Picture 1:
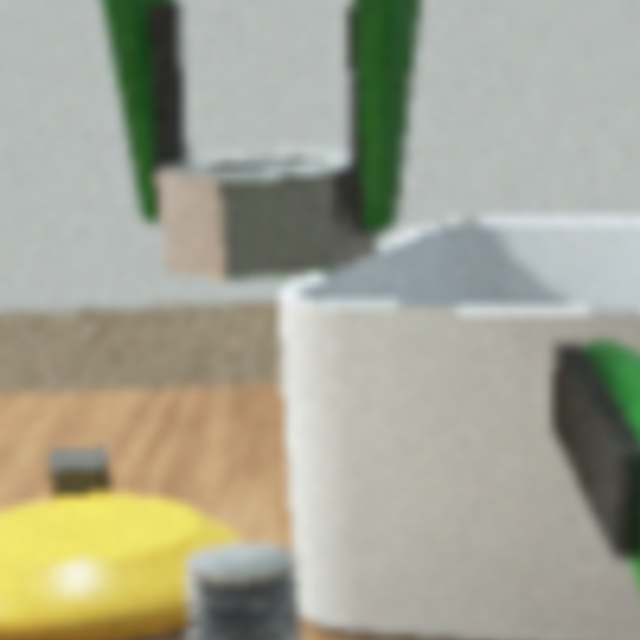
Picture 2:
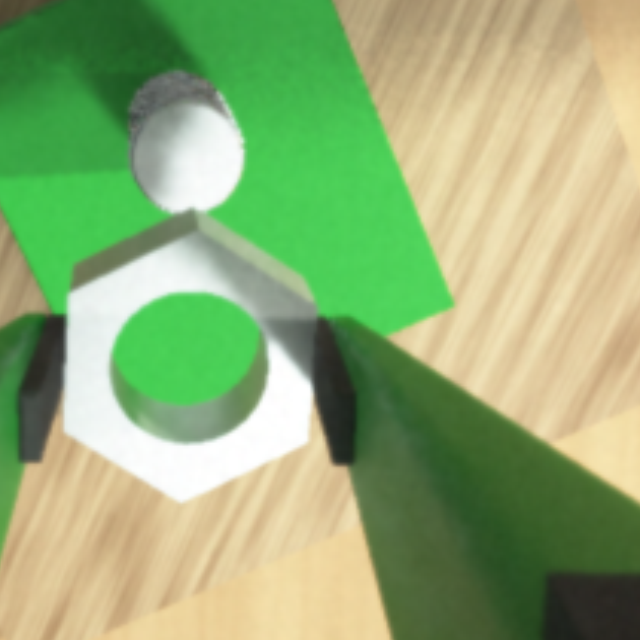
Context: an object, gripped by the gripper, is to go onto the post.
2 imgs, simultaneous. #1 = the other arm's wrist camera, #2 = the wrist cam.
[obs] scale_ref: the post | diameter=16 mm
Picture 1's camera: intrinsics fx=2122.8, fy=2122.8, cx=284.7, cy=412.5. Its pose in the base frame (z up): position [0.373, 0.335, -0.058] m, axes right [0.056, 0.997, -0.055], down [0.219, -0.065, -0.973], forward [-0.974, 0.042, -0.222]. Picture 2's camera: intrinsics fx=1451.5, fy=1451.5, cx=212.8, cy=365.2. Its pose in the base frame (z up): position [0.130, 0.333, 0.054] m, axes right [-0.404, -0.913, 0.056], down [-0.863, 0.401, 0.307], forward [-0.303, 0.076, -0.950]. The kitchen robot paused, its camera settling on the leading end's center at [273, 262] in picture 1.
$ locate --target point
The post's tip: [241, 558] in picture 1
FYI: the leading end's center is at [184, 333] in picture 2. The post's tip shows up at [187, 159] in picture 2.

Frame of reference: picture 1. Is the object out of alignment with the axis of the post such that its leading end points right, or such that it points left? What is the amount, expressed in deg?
1° right
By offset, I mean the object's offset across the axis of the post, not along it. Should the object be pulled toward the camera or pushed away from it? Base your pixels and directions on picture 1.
pulled
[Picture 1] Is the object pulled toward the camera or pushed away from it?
pushed
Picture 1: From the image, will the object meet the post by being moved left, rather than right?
Yes
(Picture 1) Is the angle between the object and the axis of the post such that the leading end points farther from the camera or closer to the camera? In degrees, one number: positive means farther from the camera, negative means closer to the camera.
+1
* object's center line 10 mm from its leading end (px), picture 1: [267, 189]
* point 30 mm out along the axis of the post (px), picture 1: [227, 342]
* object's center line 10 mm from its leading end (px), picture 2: [188, 359]
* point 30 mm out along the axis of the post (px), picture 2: [197, 203]
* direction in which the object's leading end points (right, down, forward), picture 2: [-0.06, -0.29, 0.95]
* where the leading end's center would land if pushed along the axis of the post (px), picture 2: [173, 254]
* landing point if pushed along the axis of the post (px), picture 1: [288, 532]
